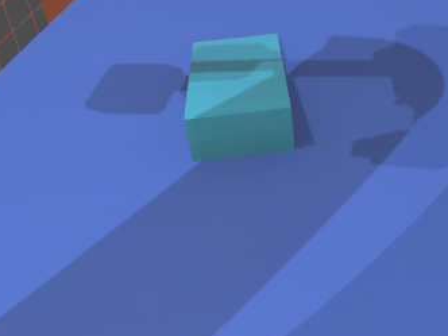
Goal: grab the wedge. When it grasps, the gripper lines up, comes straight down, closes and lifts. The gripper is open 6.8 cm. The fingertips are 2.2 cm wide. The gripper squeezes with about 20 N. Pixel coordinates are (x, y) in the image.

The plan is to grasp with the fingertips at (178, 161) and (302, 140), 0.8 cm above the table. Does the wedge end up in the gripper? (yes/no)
yes
